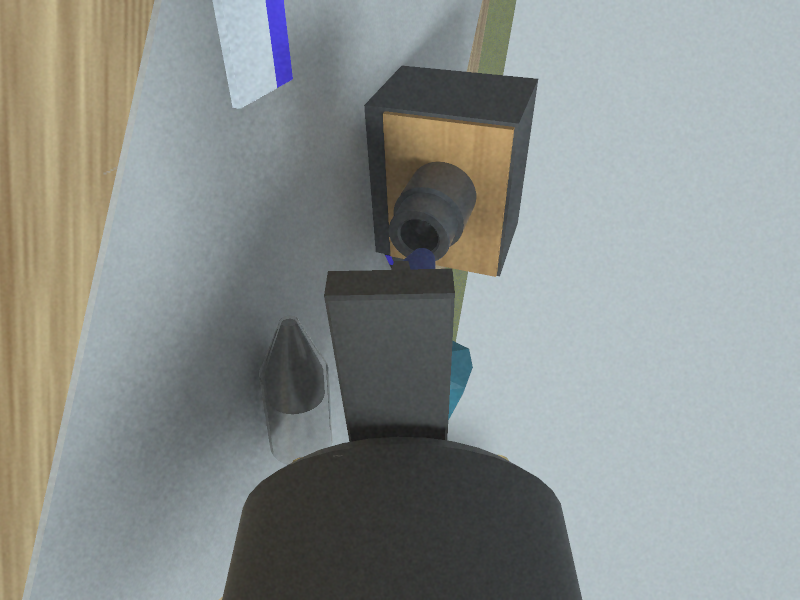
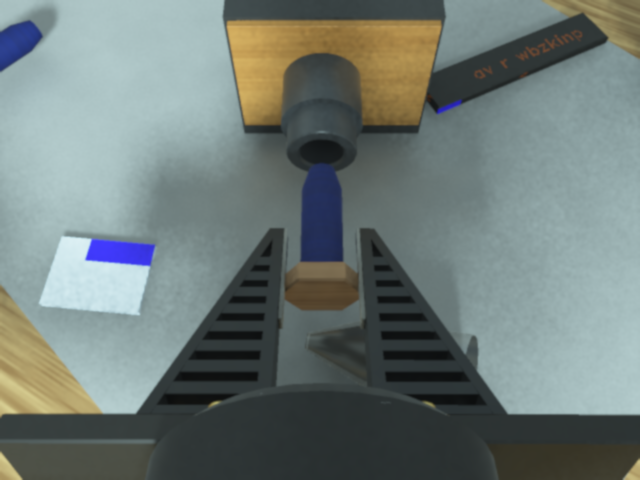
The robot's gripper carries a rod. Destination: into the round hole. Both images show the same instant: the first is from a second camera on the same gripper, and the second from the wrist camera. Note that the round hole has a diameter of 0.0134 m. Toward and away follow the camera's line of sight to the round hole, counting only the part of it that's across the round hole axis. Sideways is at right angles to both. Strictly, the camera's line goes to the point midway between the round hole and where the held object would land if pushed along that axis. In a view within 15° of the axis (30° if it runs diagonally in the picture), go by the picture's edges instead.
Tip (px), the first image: (423, 257)
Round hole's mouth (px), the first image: (418, 237)
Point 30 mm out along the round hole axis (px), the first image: (386, 295)
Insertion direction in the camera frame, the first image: [0.33, -0.65, 0.68]
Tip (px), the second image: (321, 171)
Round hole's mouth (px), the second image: (321, 154)
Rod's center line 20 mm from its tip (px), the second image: (321, 231)
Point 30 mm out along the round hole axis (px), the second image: (321, 242)
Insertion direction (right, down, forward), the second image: [0.00, -0.89, 0.46]
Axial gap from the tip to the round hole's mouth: 9.6 mm
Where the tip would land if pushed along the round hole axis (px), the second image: (321, 144)
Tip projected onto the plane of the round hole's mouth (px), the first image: (432, 240)

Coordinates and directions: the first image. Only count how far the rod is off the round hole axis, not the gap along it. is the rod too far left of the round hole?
no

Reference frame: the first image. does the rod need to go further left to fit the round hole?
yes

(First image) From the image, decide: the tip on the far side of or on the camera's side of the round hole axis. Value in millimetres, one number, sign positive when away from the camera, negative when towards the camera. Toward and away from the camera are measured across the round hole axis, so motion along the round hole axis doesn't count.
-1.8

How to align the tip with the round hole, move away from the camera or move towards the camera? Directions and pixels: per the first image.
Away

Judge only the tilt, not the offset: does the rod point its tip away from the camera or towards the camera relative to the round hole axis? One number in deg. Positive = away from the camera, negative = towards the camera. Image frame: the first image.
+0.7
